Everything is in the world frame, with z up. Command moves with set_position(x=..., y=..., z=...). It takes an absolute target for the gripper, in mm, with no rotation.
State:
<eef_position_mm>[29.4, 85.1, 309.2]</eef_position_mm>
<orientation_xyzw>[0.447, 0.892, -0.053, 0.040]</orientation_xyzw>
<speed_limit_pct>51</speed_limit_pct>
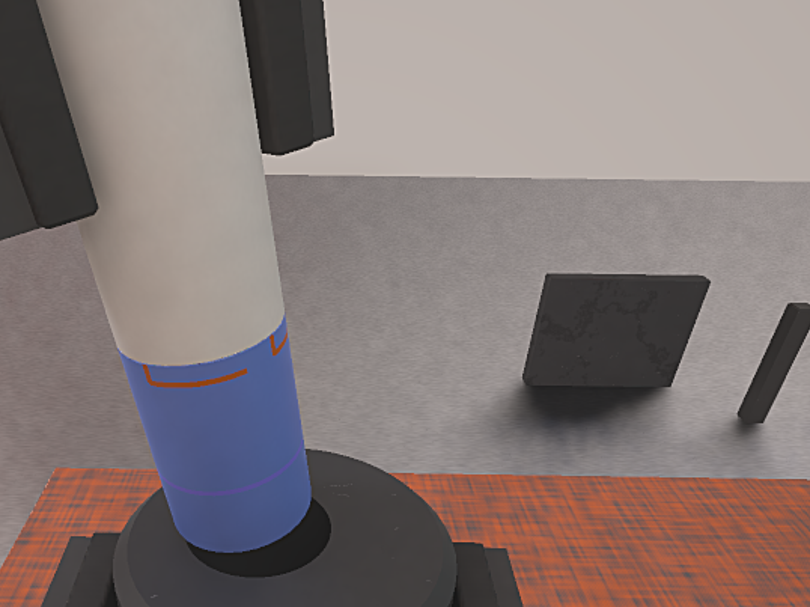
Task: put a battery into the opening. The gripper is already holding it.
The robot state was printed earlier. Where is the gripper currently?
[29.4, 85.1, 309.2]
